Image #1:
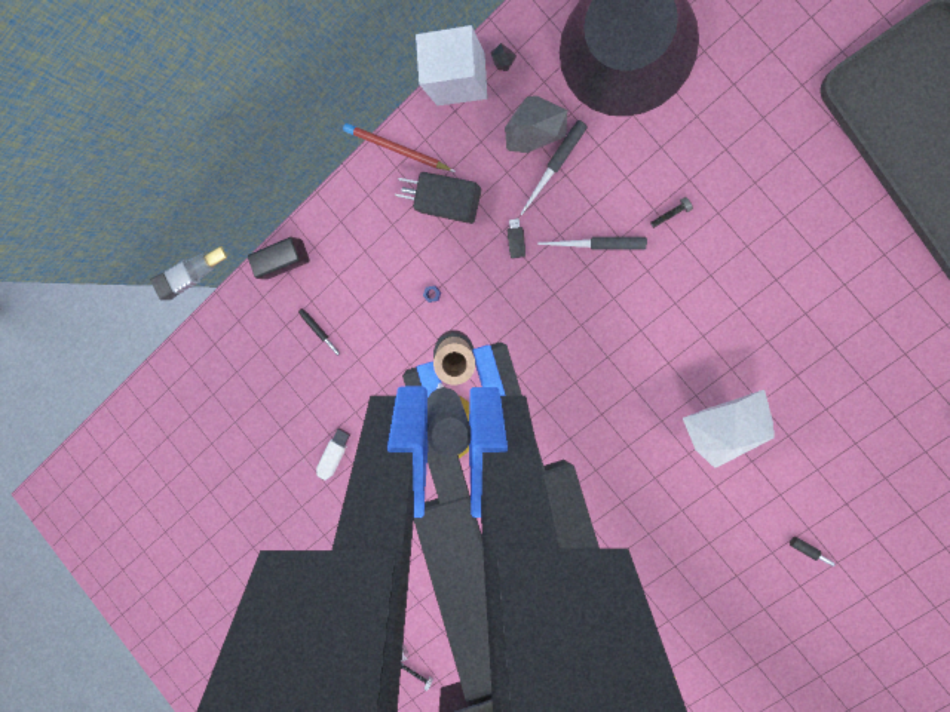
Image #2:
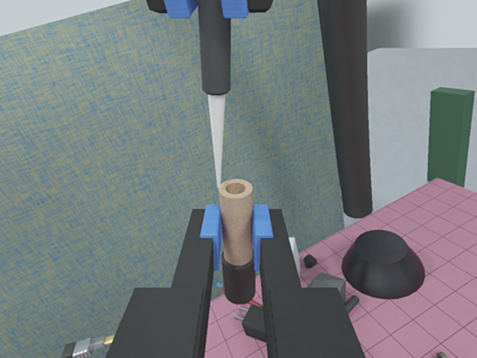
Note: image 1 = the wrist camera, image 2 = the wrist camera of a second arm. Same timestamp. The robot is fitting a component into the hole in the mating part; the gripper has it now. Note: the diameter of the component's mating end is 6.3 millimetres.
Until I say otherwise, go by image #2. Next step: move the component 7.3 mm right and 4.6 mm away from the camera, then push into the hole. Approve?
Not yet. Tilt the component's rear end 2 deg left, pivoting on its tip. Then make that move, and guide it straight in.
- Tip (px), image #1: (439, 384)
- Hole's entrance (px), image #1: (454, 364)
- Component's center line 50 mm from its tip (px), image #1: (444, 409)
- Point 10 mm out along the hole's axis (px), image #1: (454, 367)
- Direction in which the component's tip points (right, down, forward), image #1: [-0.08, -0.09, 0.99]
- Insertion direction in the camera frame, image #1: [-0.04, -0.09, 1.00]
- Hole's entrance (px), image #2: (235, 188)
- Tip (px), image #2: (218, 187)
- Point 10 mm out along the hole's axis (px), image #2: (234, 169)
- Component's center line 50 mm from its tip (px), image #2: (215, 65)
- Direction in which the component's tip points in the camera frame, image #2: [-0.02, 0.83, 0.56]
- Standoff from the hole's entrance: 4.3 mm
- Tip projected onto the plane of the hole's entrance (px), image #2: (219, 195)
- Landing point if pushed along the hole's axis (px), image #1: (440, 383)
